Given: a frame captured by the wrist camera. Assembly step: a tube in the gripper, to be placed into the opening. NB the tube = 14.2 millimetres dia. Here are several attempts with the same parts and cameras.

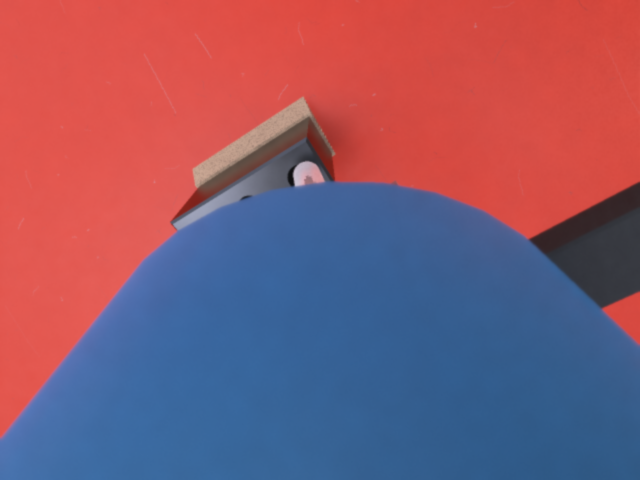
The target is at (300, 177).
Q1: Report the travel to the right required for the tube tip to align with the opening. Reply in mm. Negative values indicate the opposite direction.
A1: -3

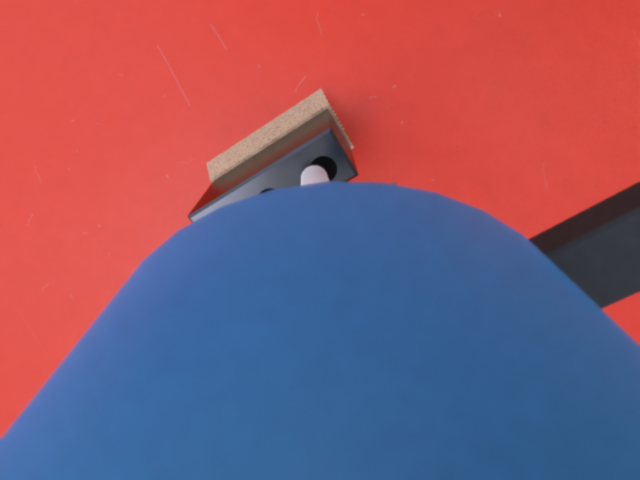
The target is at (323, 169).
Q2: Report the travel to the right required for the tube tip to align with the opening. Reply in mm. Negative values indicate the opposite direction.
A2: 5

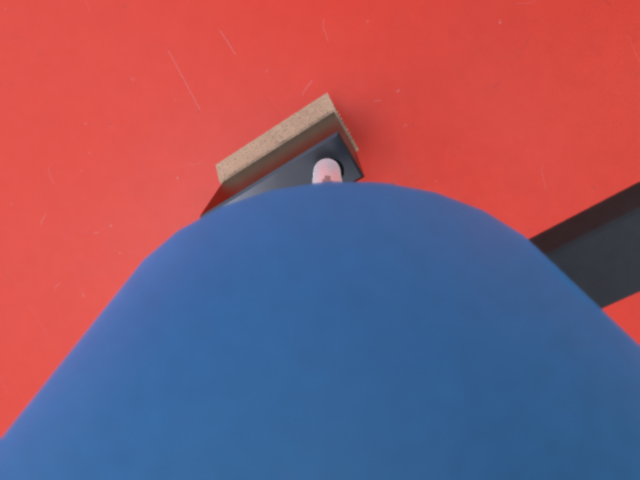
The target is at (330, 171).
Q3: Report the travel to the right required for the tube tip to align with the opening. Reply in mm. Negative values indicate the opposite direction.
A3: 2

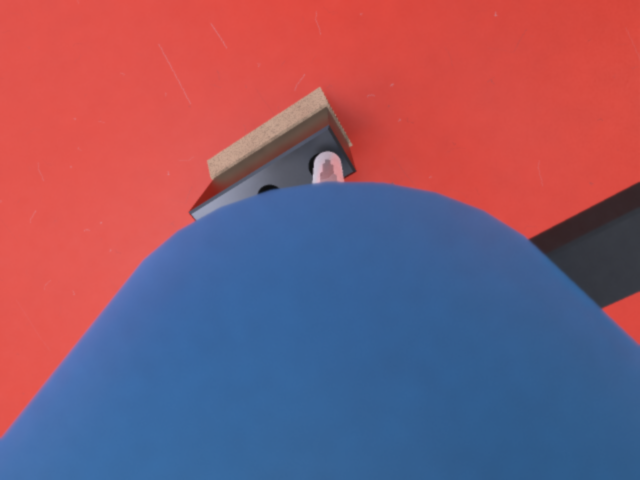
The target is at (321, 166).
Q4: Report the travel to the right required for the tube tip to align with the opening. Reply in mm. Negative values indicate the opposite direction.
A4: -3

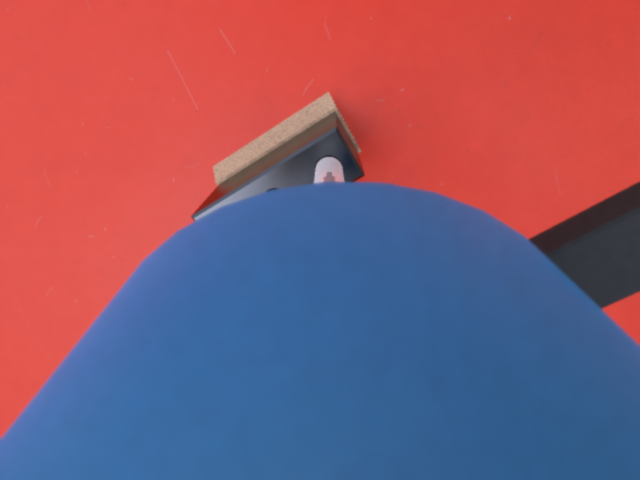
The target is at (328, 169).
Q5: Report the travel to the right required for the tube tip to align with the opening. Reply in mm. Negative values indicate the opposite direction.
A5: 0

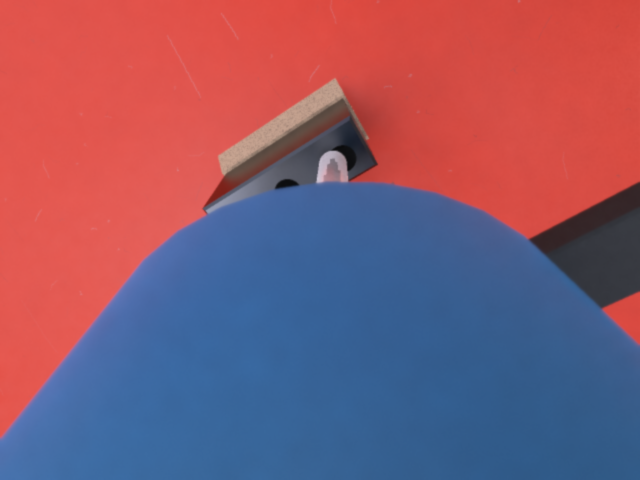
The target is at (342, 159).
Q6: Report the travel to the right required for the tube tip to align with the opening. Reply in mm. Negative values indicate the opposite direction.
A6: 5

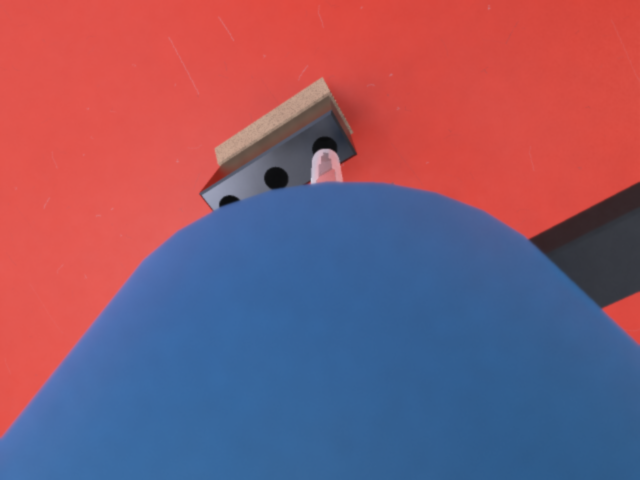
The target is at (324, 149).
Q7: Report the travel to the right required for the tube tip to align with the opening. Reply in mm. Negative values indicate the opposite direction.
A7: 0

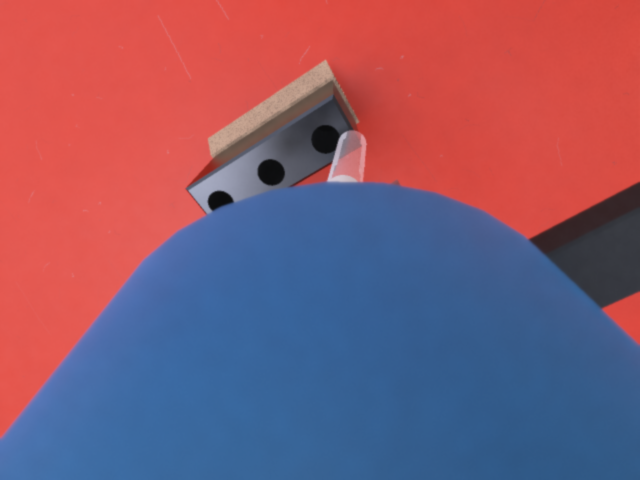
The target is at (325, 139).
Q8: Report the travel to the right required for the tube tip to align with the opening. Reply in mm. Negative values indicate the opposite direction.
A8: -14
